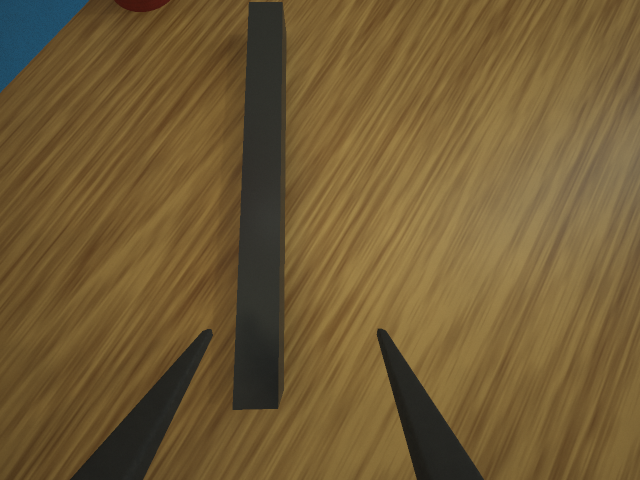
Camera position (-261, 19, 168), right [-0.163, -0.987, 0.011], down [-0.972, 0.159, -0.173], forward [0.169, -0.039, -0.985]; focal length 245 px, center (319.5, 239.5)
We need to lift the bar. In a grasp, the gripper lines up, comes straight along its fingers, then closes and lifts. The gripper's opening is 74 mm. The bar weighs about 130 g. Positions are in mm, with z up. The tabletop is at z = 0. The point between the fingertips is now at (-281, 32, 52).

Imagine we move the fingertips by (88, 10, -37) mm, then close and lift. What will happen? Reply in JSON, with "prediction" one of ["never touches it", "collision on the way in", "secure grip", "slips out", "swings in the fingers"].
{"prediction": "secure grip"}

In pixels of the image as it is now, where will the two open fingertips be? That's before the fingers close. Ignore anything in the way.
(208, 184) and (321, 185)

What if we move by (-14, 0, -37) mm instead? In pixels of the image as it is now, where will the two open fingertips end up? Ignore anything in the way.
(240, 344) and (366, 344)

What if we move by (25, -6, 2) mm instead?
(218, 274) and (380, 274)
